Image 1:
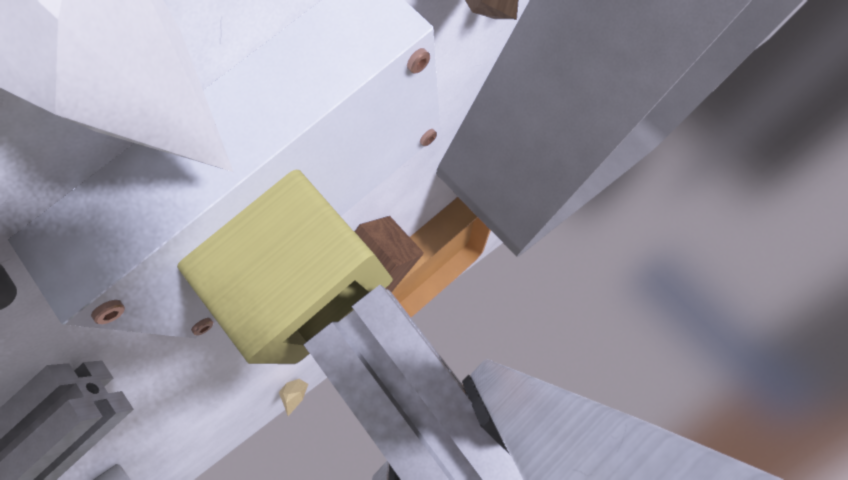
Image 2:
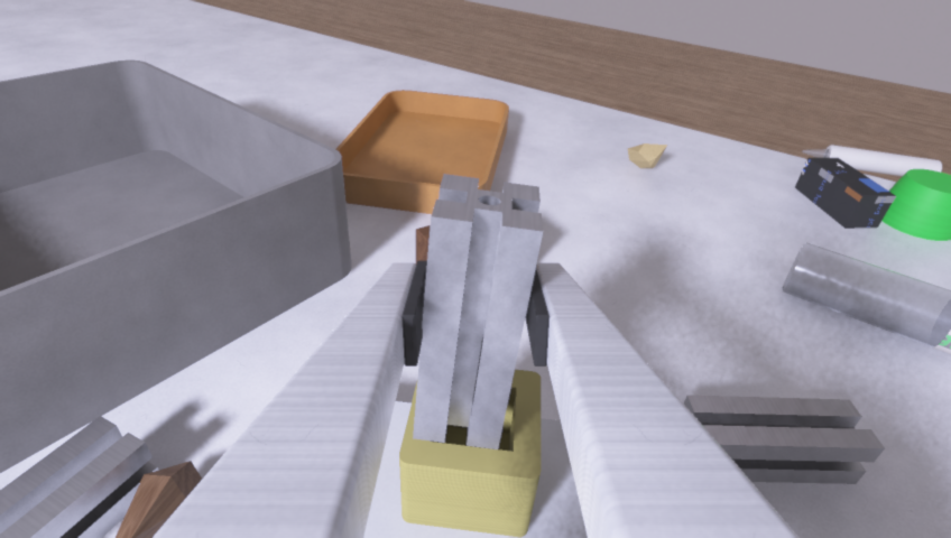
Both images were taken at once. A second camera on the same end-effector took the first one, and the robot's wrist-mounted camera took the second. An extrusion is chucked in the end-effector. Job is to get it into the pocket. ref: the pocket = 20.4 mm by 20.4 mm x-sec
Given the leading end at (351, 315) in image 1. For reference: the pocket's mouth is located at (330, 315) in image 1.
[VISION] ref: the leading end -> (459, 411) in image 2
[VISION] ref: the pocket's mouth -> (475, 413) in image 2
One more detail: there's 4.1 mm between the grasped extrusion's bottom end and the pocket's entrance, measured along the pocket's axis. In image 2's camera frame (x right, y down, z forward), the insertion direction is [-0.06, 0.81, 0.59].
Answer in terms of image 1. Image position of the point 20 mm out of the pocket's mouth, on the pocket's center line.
(384, 381)
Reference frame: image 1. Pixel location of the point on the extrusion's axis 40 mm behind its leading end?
(461, 462)
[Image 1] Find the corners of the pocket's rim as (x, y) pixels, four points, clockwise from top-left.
(282, 342), (354, 279), (370, 293), (309, 346)
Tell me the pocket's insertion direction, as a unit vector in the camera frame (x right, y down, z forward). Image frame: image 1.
[-0.66, -0.72, 0.23]
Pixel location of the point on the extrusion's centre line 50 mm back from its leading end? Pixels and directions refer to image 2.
(484, 237)
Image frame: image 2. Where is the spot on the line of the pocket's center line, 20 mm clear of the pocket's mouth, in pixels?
(480, 358)
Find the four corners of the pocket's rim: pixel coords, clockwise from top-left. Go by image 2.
(442, 379), (516, 387), (513, 451), (430, 441)
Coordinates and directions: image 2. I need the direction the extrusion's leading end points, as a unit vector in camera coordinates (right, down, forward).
[-0.12, 0.84, 0.53]
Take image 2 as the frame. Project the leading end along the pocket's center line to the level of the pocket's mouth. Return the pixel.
(458, 422)
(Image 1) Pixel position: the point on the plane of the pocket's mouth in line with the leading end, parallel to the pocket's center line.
(340, 302)
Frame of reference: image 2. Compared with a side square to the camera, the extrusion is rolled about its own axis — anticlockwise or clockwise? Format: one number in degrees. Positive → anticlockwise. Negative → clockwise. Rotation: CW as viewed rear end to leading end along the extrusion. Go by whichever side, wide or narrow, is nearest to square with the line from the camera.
+1
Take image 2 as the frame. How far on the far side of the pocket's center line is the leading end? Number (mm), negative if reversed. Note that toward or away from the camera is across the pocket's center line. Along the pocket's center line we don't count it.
-3.3
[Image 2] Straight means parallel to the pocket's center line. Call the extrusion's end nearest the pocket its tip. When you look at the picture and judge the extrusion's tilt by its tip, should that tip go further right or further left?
The tip should go further right.
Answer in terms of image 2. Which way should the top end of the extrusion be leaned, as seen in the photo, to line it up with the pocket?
Left
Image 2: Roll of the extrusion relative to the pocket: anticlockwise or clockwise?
Anticlockwise
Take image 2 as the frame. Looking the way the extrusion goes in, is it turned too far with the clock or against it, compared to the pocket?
Against it
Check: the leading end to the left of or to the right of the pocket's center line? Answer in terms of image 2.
Left
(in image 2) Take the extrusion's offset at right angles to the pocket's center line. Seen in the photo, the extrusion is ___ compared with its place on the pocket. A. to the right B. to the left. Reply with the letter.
B
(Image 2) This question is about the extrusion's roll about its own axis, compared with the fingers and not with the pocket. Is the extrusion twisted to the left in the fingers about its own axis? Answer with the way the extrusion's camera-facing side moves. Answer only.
Yes
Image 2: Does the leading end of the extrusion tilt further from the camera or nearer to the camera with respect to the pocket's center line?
Nearer
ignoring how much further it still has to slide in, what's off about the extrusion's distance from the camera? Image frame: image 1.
it's too close
